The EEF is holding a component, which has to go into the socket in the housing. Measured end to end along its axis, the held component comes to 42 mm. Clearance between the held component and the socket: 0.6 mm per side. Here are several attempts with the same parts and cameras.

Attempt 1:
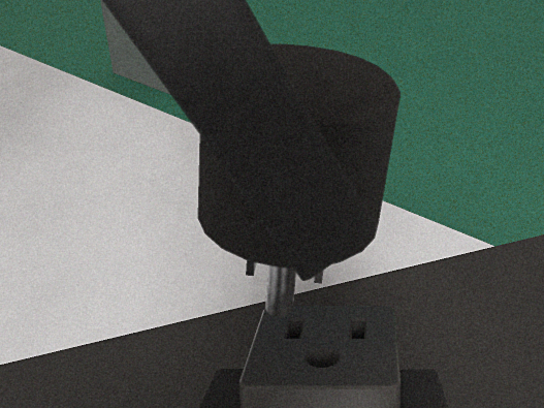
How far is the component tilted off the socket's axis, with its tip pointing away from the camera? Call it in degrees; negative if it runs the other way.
+14.8

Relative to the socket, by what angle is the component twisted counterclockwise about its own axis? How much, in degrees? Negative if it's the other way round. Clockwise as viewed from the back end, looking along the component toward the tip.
+1.2

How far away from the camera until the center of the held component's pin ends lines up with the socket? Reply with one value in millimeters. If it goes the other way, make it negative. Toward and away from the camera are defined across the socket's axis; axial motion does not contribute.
+2

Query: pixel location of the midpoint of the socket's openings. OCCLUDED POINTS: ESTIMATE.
(324, 341)

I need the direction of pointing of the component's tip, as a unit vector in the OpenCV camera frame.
[-0.13, 0.89, 0.44]

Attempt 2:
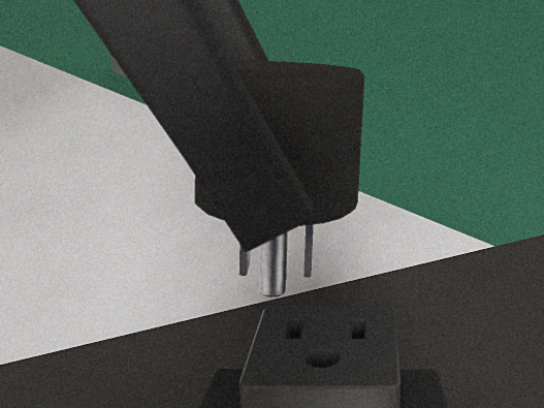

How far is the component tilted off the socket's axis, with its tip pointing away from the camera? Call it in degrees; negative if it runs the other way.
-2.3

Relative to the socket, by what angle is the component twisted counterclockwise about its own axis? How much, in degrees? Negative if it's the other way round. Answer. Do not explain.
+4.5

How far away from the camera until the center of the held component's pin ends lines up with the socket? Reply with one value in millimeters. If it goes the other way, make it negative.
-5

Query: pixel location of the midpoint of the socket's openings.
(324, 341)

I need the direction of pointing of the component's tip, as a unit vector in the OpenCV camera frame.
[-0.05, 0.98, 0.17]

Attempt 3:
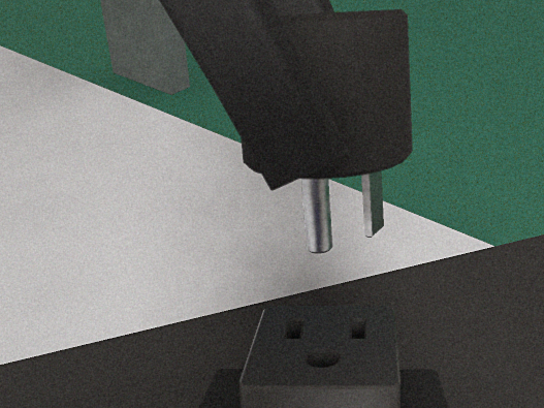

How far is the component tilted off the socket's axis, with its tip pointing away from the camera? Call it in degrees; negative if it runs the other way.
-1.0

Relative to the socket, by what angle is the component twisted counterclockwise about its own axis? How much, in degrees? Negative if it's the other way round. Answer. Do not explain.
-22.1

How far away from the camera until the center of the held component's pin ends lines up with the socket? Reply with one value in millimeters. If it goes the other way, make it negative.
-2

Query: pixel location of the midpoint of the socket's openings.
(324, 341)

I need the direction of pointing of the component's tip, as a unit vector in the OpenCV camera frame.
[0.05, 0.98, 0.20]

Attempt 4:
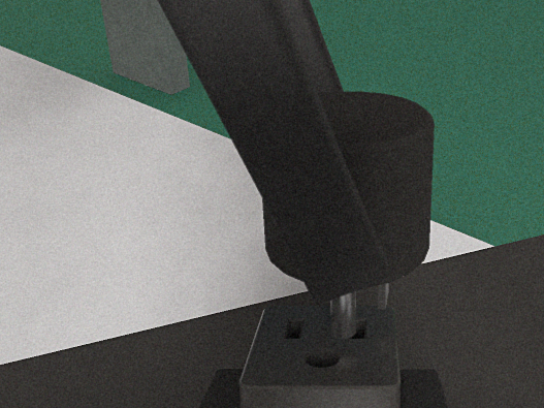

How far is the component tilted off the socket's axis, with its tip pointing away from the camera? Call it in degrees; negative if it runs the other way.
+8.9

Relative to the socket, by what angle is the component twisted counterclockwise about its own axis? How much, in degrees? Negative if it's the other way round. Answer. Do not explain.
-7.6

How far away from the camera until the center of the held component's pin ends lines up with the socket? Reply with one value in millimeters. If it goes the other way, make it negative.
-5

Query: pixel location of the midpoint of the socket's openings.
(324, 341)

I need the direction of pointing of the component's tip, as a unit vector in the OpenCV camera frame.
[0.00, 0.93, 0.37]

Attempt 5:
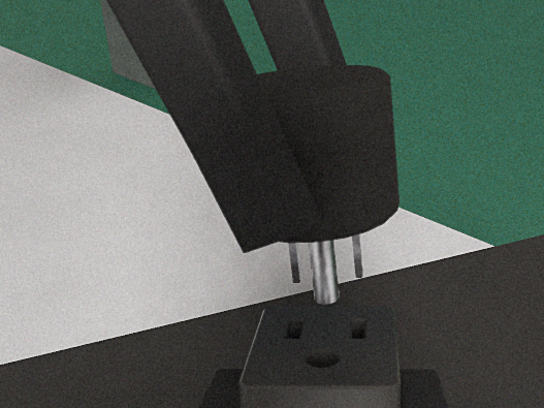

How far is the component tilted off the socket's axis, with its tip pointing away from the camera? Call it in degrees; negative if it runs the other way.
+2.0

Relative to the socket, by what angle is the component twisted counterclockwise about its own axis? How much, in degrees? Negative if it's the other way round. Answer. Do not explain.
+1.9

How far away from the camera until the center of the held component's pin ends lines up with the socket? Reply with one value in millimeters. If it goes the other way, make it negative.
-6

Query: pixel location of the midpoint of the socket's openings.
(324, 341)

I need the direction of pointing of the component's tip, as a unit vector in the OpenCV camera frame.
[0.08, 0.96, 0.25]

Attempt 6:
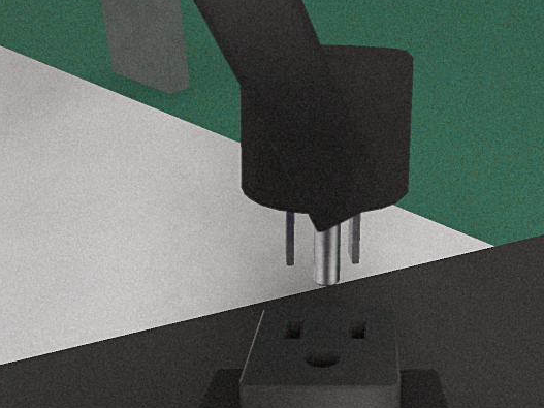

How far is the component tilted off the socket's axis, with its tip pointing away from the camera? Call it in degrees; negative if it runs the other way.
-1.1

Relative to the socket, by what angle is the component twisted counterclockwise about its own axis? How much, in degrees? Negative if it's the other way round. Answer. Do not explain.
+8.5

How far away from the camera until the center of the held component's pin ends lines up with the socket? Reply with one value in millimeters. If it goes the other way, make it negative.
-2

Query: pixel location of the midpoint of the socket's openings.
(324, 341)

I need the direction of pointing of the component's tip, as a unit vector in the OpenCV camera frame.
[-0.03, 0.98, 0.20]

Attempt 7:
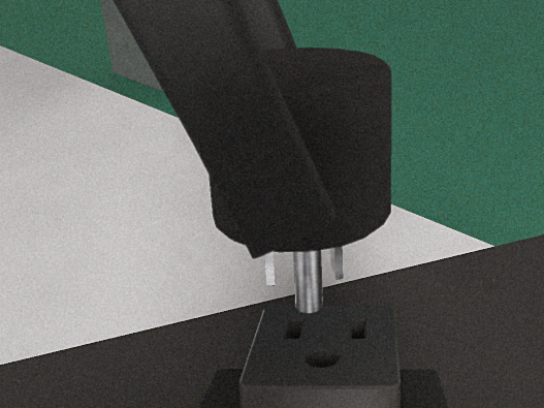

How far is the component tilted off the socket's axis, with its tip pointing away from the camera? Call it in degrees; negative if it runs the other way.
+6.9

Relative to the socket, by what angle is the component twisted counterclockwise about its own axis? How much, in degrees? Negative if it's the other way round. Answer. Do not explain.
+10.5

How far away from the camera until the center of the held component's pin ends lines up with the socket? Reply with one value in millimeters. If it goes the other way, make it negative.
+3

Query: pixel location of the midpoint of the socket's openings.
(324, 341)

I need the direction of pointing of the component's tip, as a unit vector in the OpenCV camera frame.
[0.01, 0.94, 0.33]

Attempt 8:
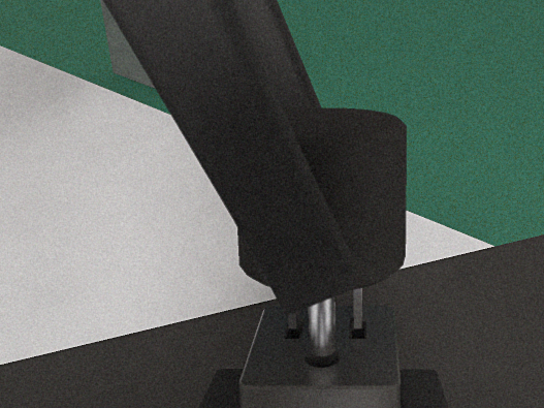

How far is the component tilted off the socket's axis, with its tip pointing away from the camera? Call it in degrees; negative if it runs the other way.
0.0

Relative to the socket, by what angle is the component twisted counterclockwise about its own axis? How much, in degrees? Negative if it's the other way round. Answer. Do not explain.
0.0

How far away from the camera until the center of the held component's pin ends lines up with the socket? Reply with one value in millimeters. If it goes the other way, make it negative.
0

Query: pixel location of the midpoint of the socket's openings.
(324, 341)

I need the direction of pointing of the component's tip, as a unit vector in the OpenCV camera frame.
[0.01, 0.98, 0.22]
